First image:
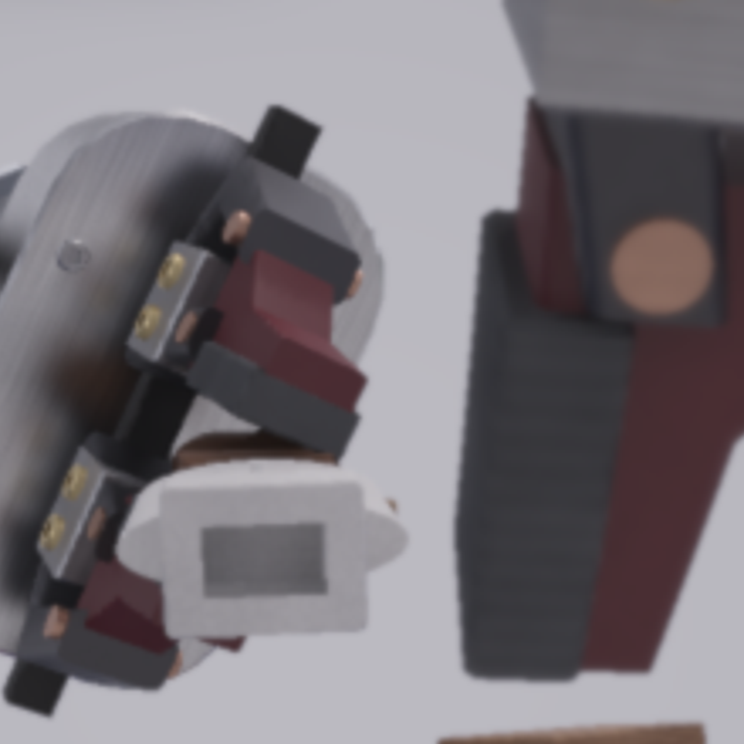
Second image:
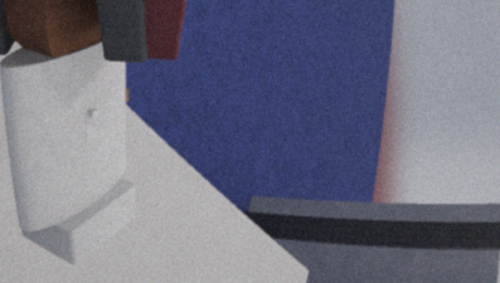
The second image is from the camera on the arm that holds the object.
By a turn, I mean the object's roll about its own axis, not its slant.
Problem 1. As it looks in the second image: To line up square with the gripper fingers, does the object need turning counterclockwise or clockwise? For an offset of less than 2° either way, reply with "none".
counterclockwise
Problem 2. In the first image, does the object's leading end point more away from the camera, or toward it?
toward
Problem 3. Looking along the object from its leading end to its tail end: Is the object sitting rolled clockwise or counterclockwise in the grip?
counterclockwise
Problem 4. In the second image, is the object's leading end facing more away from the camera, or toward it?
away
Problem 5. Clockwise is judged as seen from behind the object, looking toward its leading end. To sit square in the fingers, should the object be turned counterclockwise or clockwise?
counterclockwise
